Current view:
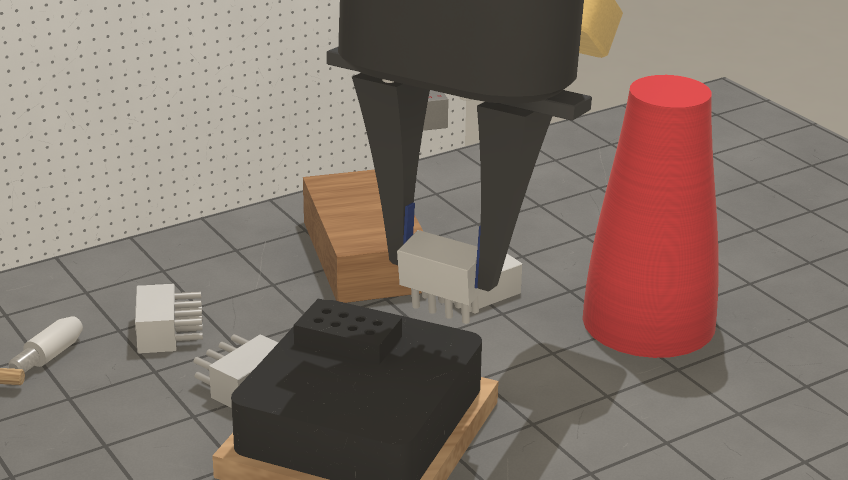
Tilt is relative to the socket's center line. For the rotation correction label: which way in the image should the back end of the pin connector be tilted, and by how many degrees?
Right, 4°
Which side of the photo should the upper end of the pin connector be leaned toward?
The right.
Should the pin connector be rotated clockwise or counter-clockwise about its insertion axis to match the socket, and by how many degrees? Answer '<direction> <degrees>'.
counter-clockwise 8
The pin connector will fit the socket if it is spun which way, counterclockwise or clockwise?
counterclockwise
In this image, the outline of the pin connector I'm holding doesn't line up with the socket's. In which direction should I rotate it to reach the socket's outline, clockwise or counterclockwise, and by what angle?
Counterclockwise, 8°.
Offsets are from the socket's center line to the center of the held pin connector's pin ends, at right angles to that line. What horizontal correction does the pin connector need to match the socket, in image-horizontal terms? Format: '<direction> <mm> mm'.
left 41.3 mm
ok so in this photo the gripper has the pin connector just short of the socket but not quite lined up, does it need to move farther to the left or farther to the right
farther to the left
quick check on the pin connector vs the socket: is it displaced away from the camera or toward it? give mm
toward the camera, 5.8 mm
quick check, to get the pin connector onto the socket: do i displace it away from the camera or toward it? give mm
away from the camera, 5.8 mm
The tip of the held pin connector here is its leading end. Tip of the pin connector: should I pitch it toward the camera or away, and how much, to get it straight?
Toward, 5°
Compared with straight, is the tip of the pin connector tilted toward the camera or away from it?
The tip is tilted 5° away from the camera.
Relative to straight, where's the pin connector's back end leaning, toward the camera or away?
It's leaning toward the camera.
